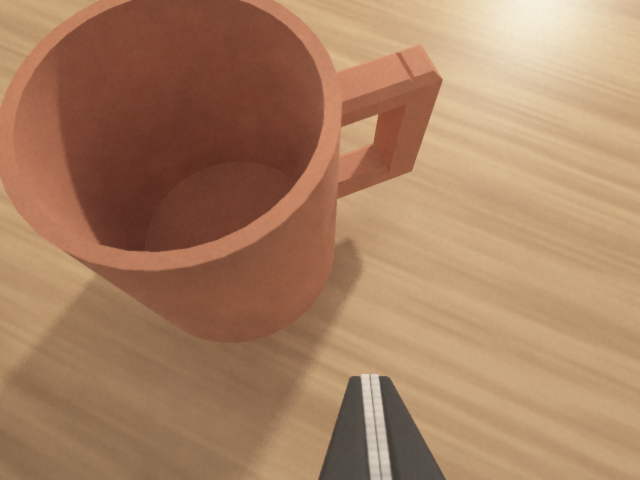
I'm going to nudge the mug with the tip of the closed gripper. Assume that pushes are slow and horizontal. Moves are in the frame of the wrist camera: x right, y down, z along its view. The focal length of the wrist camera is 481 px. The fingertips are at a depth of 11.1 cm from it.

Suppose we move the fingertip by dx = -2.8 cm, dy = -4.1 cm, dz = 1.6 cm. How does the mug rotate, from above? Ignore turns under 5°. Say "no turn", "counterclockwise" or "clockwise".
no turn

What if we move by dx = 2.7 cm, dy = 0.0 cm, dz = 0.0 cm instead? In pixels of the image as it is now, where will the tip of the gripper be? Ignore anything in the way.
(483, 389)

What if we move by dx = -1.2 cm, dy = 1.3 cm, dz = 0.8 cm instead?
(316, 432)

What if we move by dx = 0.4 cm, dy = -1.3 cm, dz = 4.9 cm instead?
(364, 303)
